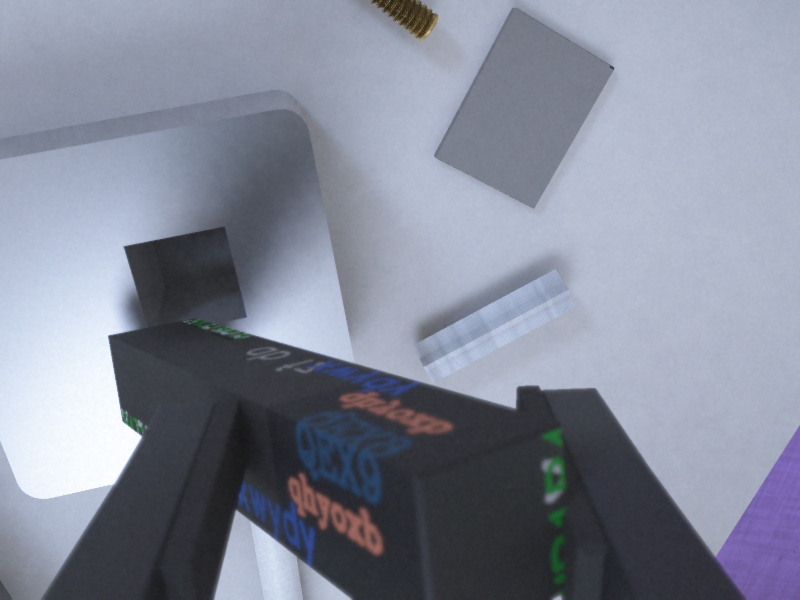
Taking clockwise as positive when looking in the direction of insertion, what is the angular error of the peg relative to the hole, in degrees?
7.5°
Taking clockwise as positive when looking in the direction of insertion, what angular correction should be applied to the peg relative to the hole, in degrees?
-7.5°
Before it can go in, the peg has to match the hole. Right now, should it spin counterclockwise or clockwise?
counterclockwise
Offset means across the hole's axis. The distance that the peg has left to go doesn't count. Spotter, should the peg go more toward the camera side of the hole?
Yes
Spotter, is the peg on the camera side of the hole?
No
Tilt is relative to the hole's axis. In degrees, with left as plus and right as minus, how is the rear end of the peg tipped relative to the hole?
-18.7°
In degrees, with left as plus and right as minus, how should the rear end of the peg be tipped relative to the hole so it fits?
+18.7°
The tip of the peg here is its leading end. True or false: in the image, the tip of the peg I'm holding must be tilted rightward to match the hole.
True
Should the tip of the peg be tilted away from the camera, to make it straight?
No
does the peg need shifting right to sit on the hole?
yes
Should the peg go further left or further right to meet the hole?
right
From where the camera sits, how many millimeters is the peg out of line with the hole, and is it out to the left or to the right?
1.1 mm, to the left
